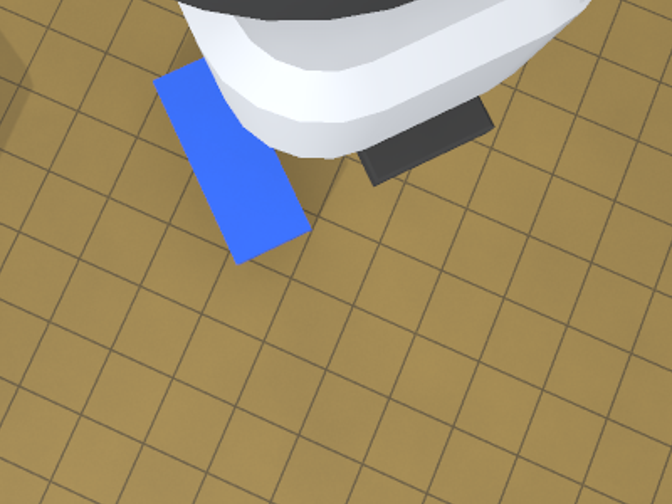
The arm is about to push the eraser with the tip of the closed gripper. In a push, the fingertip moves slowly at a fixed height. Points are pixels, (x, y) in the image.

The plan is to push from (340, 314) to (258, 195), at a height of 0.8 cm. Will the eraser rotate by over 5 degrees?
No.
